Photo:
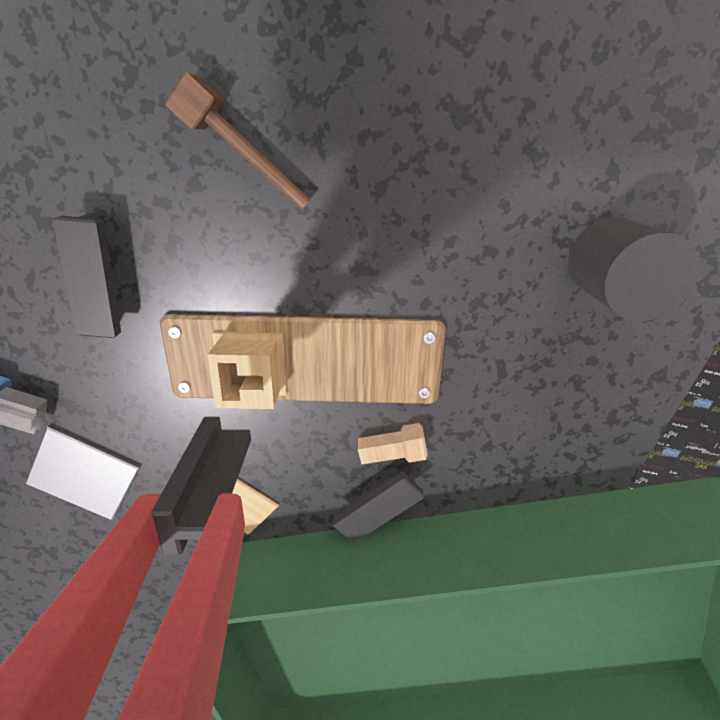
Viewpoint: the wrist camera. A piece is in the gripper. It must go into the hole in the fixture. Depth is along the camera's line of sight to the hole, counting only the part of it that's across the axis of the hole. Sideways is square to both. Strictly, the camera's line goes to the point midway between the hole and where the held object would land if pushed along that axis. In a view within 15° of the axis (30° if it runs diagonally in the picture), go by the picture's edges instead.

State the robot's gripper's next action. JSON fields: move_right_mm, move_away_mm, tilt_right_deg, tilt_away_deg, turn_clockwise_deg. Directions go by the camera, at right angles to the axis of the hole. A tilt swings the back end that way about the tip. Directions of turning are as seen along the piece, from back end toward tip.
{"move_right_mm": -3.6, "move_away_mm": -3.6, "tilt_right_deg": -1, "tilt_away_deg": 0, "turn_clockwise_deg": 1}

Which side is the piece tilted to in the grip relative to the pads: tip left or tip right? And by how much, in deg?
0 degrees
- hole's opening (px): [241, 382]
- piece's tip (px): [229, 433]
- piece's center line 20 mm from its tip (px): [209, 480]
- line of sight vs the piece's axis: 38 degrees
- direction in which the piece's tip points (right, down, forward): [0.00, -0.44, 0.90]
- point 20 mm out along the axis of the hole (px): [223, 416]
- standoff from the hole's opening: 21 mm
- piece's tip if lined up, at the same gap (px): [222, 419]
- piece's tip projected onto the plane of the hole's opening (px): [247, 395]
